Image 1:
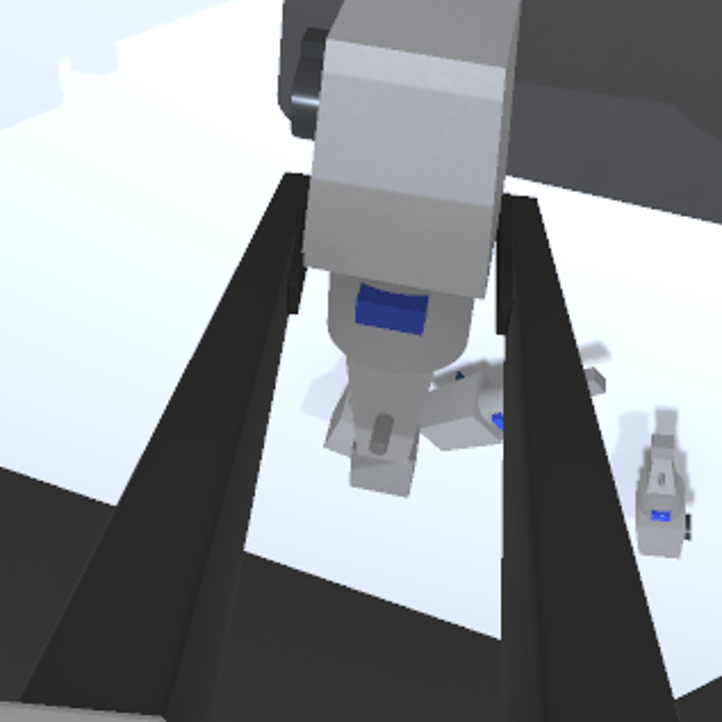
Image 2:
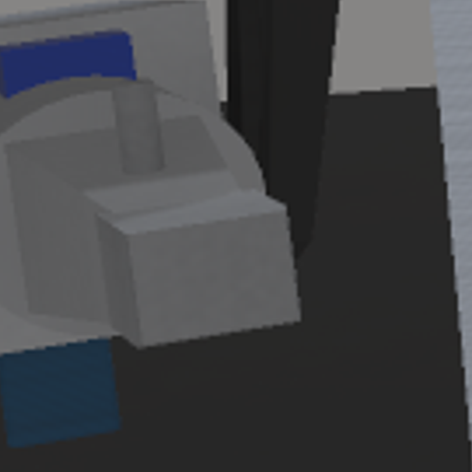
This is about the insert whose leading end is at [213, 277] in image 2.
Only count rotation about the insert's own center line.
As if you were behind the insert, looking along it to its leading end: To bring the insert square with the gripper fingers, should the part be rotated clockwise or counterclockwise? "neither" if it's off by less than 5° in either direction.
counterclockwise
